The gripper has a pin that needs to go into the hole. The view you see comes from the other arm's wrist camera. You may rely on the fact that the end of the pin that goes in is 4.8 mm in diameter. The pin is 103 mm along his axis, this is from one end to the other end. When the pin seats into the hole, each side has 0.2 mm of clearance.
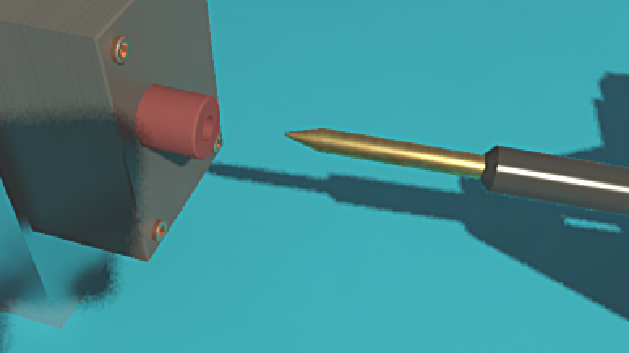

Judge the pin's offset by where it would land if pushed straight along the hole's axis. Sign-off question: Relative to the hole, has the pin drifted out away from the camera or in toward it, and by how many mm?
In toward the camera, 2.2 mm
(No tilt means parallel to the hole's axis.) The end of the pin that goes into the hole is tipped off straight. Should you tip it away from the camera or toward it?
away
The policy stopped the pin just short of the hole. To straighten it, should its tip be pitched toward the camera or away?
Its tip should be pitched away from the camera.
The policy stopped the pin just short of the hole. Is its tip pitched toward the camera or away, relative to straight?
Its tip is pitched toward the camera.
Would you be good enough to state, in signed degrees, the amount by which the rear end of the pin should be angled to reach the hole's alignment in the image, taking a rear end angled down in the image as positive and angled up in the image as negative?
+3°
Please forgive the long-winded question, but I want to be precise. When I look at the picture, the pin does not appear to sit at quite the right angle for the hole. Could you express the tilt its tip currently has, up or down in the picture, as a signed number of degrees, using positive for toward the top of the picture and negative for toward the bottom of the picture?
-3°
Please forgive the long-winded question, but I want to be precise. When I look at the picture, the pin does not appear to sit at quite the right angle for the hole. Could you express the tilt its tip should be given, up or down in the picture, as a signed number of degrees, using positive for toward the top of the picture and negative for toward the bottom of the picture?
+3°
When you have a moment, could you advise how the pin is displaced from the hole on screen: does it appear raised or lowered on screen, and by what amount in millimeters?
Raised, 2.2 mm
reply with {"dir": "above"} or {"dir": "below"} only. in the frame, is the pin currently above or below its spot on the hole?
{"dir": "above"}
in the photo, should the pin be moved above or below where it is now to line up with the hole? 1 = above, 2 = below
2
